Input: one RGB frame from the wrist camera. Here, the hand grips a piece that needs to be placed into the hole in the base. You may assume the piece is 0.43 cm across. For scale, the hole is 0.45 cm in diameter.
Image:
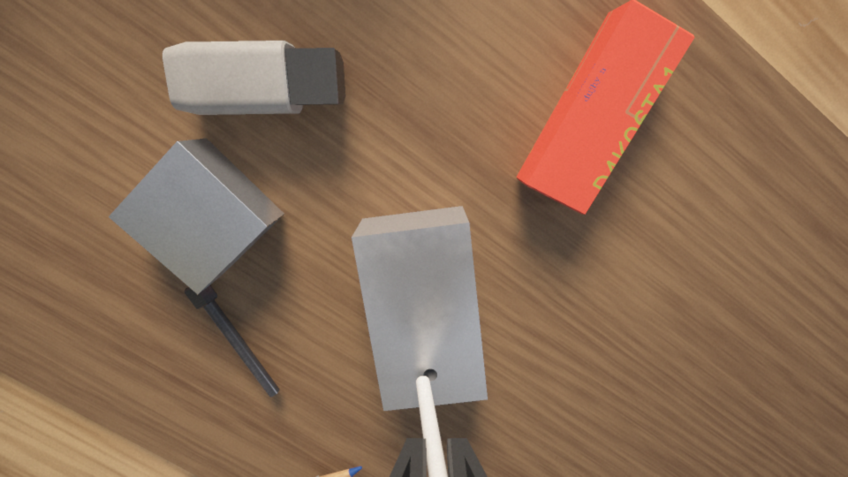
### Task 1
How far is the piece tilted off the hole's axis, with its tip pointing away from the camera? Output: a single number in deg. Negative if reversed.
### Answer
1

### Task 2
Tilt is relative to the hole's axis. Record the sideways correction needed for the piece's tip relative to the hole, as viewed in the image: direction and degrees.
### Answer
Right, 6°

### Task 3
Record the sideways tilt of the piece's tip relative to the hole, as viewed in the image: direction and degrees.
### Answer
Left, 6°

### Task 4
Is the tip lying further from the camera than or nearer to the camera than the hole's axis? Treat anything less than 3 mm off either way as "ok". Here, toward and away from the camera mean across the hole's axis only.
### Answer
ok

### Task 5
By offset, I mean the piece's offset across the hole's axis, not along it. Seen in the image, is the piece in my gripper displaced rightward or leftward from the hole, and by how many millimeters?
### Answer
Leftward, 2 mm

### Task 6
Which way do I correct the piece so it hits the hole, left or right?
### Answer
right
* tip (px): (422, 382)
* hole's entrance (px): (430, 375)
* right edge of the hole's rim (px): (437, 374)
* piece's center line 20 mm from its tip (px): (429, 425)
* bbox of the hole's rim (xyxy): [423, 368, 437, 381]
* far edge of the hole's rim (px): (430, 381)
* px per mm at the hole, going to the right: 3.2
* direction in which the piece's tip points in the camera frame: [-0.10, -0.26, 0.96]
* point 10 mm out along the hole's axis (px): (430, 394)
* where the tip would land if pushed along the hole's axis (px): (422, 377)
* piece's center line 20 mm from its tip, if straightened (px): (422, 427)
